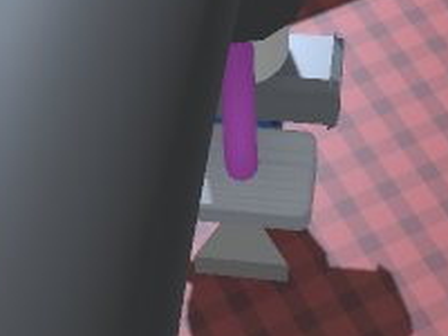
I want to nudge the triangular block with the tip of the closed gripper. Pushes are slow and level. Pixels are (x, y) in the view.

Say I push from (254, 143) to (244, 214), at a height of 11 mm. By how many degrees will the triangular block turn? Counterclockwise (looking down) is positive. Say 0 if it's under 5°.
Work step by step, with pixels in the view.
In the view, it goes mostly down.
The center of mass is at (241, 247).
The push's line passes through the center of mass.
Pushing down, through the center of mass, slides it with almost no turn.
Answer: 0
